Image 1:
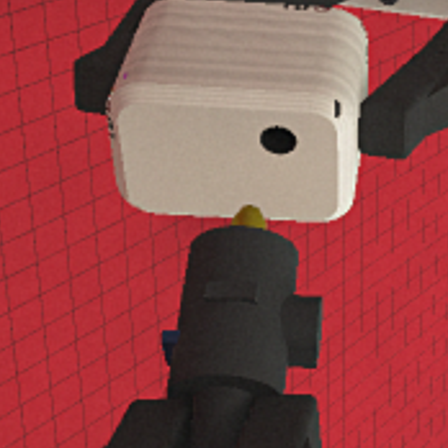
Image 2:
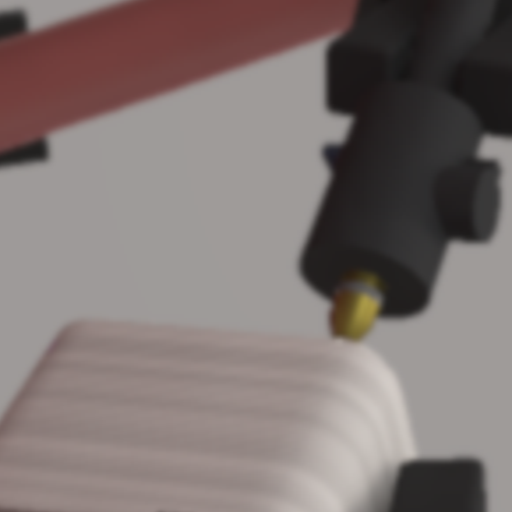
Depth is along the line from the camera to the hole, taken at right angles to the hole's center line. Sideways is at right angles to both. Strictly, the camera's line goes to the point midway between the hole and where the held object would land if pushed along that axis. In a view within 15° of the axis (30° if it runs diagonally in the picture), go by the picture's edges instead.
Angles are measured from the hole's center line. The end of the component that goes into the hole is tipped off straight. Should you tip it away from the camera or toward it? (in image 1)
away
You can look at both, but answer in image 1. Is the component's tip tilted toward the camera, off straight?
Yes.
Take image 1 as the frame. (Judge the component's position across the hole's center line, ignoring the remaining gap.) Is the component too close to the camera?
No.
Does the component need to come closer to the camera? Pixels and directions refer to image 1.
Yes.
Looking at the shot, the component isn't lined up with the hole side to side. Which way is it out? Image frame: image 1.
Left
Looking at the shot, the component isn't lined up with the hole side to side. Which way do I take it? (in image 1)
Right
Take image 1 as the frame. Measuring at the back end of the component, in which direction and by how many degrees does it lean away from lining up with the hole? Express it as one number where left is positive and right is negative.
-5°
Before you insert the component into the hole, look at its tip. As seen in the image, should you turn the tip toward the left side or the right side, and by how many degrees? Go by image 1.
The right side, 5 degrees
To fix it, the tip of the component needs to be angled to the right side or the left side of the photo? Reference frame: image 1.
It needs to be angled to the right side.
